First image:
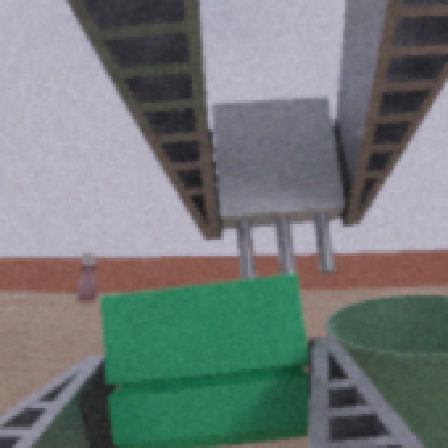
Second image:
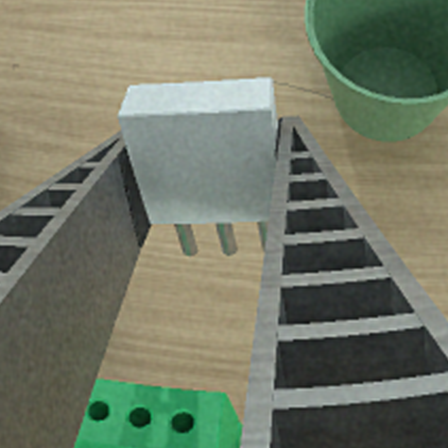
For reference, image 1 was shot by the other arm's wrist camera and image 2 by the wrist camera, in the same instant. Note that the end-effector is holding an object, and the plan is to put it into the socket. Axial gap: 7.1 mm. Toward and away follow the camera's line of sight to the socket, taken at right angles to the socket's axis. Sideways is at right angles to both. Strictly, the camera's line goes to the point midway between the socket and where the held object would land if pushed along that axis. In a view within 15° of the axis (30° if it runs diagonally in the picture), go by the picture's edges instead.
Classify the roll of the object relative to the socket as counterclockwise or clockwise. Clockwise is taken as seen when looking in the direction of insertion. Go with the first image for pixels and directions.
counterclockwise
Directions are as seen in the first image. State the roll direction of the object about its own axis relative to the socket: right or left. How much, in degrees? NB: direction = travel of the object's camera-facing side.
right, 5 deg
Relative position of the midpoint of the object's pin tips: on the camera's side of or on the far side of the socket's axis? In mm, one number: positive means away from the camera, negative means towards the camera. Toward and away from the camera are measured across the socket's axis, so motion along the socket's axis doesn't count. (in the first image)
34
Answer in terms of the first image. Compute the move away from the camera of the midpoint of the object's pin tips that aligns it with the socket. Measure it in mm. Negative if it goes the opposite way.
-34
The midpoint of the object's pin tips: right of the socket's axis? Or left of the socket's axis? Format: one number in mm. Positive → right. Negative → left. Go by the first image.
15
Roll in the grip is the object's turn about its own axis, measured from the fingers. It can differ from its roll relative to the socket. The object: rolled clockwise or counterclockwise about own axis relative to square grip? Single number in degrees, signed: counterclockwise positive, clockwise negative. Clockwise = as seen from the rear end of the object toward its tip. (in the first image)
0
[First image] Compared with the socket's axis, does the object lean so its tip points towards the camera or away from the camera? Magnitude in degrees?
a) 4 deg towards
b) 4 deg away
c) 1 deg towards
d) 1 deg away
a
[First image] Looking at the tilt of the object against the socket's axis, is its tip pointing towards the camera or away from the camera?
towards
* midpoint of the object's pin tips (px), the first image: (288, 276)
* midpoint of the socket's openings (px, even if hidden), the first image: (203, 291)
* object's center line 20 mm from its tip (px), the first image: (277, 184)
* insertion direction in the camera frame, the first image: [0.14, 0.94, -0.32]
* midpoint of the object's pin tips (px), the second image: (229, 249)
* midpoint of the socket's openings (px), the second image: (139, 416)
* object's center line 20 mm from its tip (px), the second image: (212, 176)
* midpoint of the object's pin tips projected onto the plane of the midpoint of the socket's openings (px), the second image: (236, 270)
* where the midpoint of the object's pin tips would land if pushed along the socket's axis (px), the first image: (293, 311)
